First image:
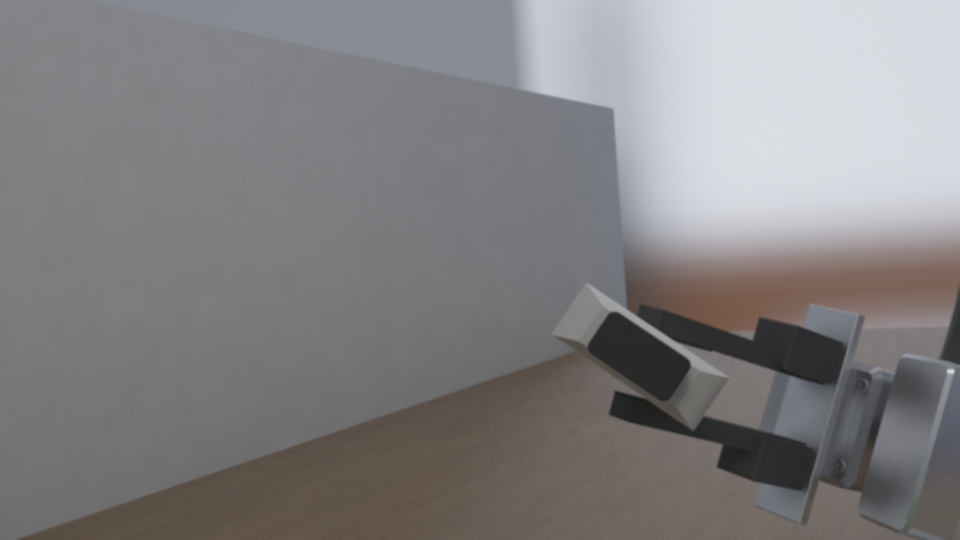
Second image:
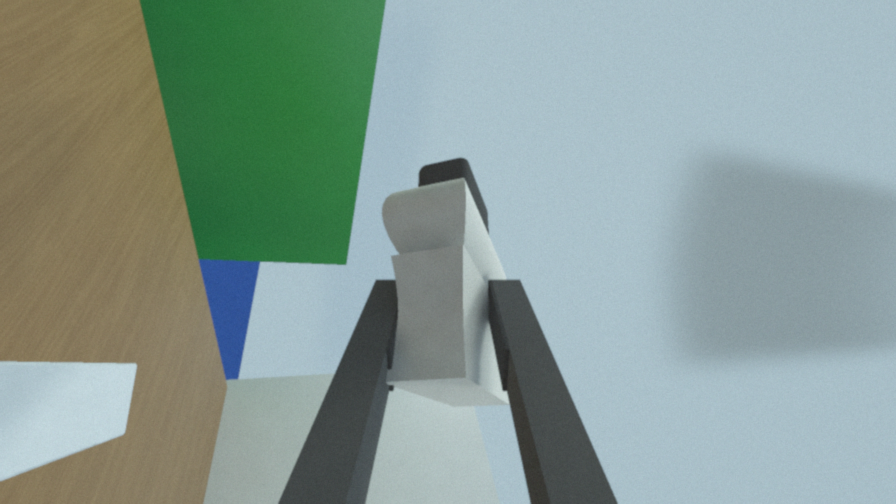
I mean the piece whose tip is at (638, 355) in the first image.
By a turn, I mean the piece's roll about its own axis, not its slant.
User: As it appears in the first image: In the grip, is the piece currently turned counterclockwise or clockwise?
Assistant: clockwise
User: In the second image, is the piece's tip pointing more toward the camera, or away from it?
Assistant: away
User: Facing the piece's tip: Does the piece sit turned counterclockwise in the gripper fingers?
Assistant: no
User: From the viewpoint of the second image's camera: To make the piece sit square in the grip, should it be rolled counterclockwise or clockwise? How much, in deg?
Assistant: clockwise, 18 deg
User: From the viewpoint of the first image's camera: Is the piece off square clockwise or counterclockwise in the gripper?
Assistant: clockwise
